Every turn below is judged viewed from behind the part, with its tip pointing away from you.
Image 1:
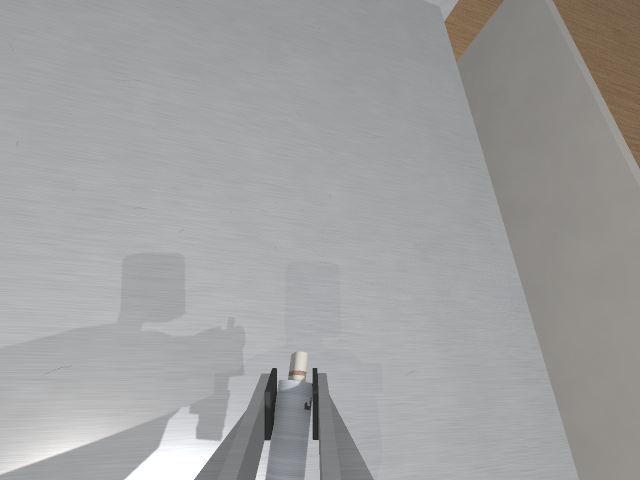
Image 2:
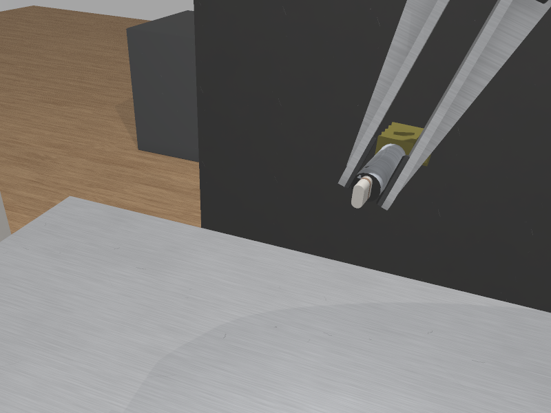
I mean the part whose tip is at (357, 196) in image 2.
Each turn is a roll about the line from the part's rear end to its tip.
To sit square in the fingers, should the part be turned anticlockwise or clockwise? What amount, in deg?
19 deg anticlockwise
